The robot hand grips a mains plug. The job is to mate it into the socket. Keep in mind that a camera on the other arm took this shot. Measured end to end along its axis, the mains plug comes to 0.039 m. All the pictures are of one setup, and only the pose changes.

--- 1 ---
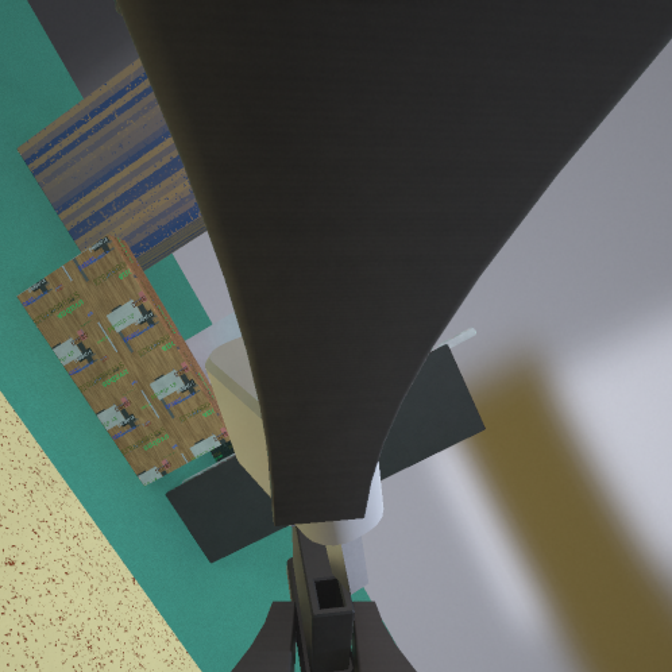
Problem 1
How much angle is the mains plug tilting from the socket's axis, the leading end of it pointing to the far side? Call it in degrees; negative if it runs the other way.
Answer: +4
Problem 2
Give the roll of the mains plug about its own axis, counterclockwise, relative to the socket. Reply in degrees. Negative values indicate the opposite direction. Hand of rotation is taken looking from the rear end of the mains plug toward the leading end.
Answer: +23
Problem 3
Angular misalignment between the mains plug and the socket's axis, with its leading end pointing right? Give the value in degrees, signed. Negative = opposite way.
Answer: +10
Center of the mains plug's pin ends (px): [319, 546]

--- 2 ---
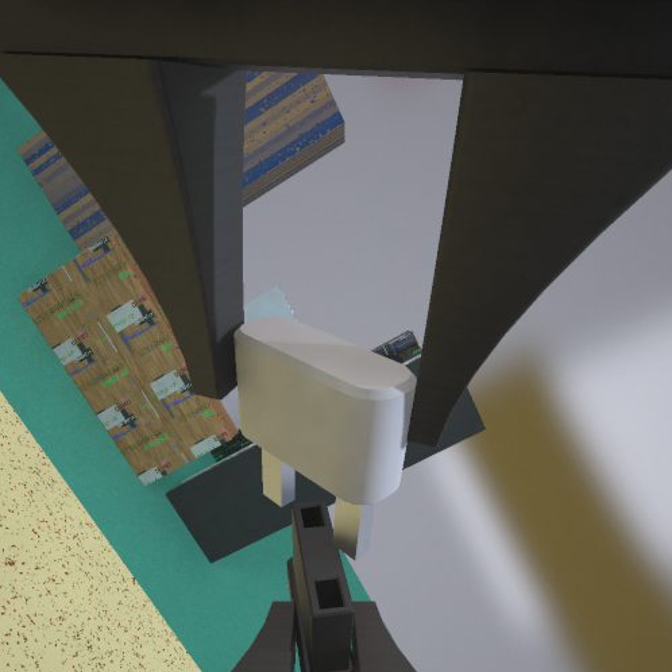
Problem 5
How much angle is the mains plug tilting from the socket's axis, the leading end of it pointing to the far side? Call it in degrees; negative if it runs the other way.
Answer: +1
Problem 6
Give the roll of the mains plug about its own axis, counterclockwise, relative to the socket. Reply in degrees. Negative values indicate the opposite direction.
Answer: +36
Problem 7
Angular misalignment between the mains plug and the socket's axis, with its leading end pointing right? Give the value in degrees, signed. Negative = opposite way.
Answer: -1
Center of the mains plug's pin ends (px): [312, 522]

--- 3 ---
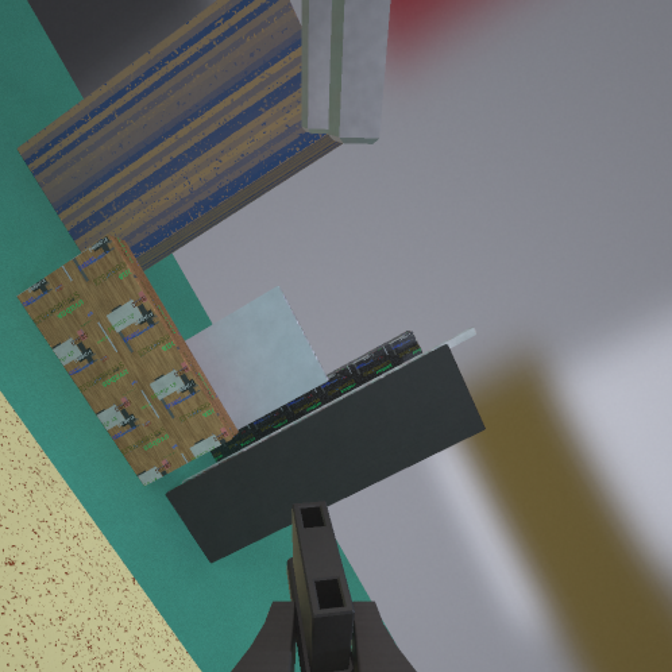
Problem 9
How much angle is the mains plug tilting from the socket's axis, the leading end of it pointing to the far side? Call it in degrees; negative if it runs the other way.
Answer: 0
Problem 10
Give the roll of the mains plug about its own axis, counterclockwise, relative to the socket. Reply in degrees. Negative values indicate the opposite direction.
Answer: 0
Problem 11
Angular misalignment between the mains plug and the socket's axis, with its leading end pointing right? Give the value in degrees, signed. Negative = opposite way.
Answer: 0
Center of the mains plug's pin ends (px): [333, 136]
